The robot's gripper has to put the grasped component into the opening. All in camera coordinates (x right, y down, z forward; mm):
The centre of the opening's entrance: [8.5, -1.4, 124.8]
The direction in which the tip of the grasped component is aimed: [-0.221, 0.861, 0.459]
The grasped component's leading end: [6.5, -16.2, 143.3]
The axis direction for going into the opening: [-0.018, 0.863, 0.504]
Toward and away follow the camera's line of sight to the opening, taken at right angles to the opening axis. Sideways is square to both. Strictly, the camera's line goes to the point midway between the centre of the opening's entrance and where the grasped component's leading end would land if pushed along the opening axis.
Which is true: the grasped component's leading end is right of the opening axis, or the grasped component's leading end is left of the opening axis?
Left
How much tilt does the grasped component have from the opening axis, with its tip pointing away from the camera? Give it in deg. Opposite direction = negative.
-3
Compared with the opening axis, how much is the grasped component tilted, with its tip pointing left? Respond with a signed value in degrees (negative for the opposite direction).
12
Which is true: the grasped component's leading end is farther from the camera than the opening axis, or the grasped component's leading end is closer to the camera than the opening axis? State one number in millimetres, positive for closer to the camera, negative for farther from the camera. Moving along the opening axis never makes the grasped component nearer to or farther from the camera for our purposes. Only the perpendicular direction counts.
-23
